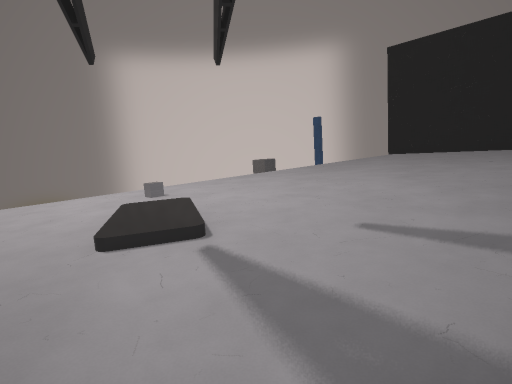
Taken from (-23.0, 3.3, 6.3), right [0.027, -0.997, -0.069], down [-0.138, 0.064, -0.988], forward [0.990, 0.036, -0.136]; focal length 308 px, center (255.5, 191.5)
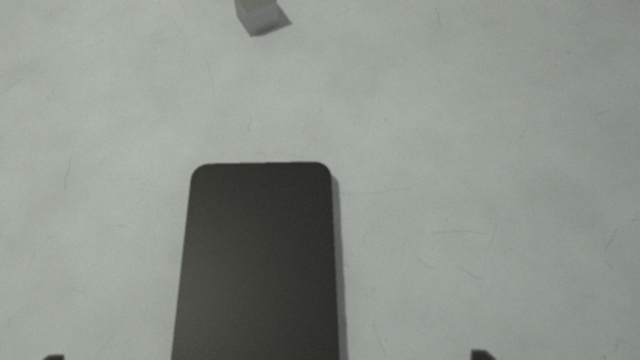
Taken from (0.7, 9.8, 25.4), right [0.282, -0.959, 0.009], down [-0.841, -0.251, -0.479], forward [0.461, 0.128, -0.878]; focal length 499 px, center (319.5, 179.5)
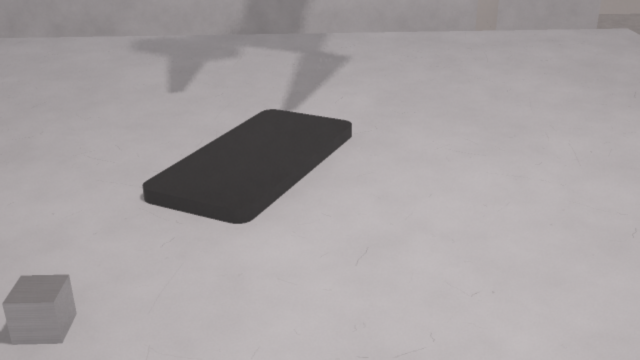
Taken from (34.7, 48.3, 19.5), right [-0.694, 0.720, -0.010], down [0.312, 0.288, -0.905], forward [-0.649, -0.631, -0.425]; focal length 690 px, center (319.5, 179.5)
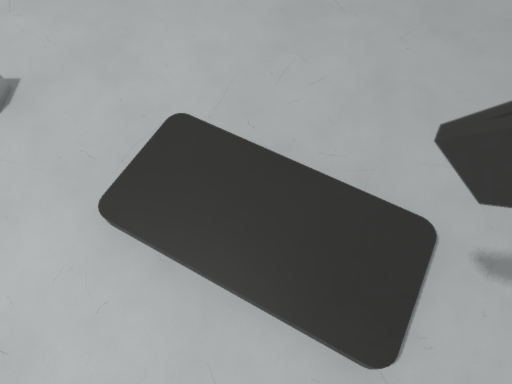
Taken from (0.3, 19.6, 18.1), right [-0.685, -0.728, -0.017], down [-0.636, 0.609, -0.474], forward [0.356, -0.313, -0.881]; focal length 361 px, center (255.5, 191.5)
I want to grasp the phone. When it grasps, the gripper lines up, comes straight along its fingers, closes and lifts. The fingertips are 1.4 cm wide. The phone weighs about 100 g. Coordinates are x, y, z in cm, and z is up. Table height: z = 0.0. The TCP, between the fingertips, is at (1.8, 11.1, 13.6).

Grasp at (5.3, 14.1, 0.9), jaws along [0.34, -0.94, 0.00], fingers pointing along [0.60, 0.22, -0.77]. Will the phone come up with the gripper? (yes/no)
yes
